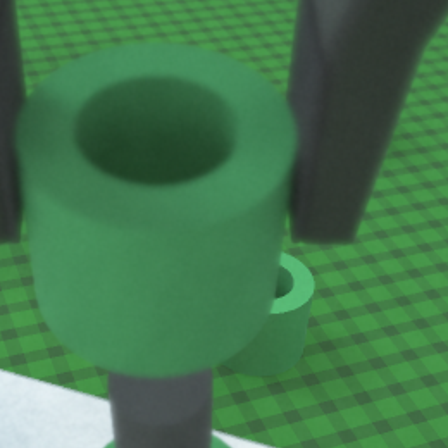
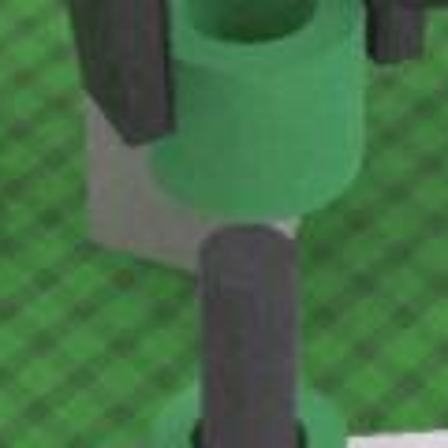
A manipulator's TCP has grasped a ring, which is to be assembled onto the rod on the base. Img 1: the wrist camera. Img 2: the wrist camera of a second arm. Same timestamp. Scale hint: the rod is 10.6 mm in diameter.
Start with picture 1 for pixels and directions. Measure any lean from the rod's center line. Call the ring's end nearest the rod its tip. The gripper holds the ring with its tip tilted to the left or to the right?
The tip is tilted to the left.

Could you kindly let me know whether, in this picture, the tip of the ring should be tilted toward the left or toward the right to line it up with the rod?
The tip should be tilted toward the right.

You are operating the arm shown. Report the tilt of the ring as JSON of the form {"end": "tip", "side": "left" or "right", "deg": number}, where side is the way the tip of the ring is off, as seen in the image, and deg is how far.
{"end": "tip", "side": "left", "deg": 2}

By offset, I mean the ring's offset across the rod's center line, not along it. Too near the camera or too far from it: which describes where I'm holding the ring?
Too far from it.
